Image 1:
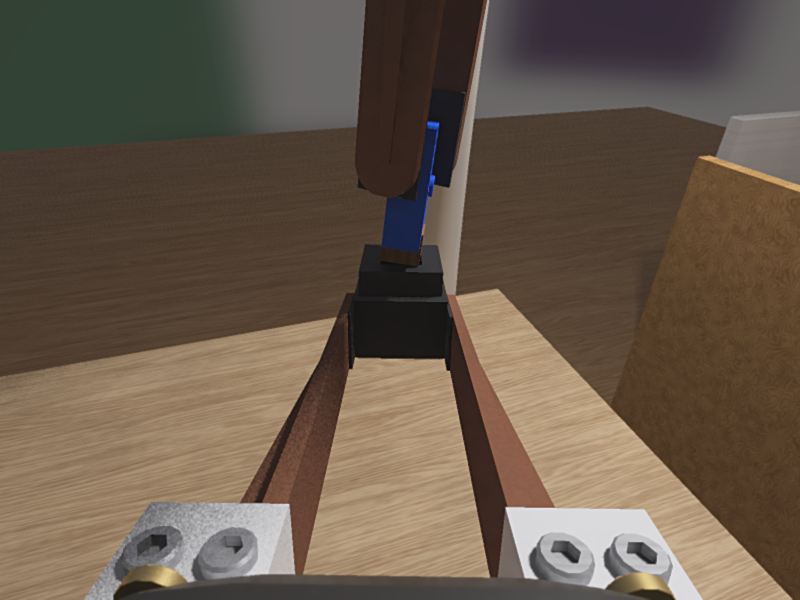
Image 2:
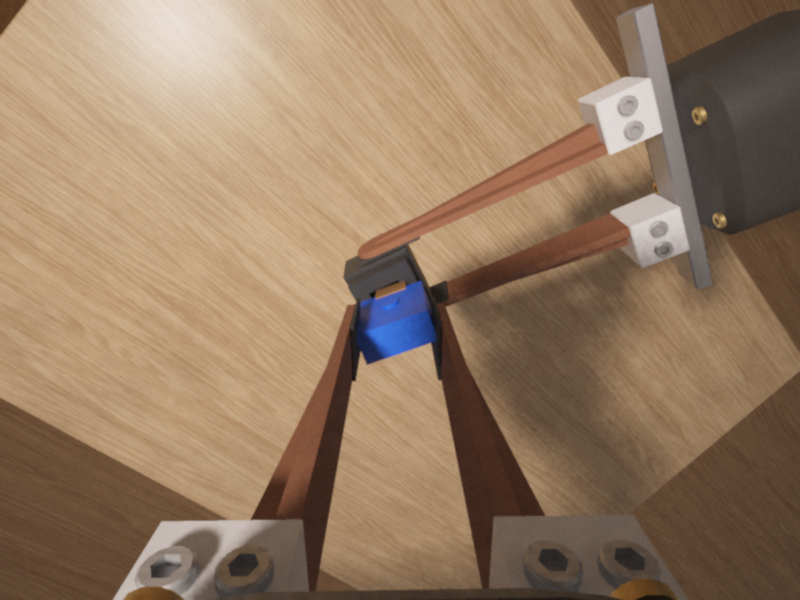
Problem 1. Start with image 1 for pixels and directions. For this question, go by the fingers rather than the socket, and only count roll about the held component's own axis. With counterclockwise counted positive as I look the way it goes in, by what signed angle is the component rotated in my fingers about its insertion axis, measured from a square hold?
20°
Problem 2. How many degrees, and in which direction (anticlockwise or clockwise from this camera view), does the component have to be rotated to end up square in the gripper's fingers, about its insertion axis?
20°, clockwise
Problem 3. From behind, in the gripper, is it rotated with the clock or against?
against
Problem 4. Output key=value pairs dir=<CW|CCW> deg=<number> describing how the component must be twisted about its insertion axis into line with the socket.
dir=CCW deg=5
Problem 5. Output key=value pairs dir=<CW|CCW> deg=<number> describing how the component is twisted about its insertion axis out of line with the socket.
dir=CW deg=5
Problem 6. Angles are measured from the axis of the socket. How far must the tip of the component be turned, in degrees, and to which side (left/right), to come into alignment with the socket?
6 degrees, right
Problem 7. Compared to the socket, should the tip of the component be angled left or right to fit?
Right.
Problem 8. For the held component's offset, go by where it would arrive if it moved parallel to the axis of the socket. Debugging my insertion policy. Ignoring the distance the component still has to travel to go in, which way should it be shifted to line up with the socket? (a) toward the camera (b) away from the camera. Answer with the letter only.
b
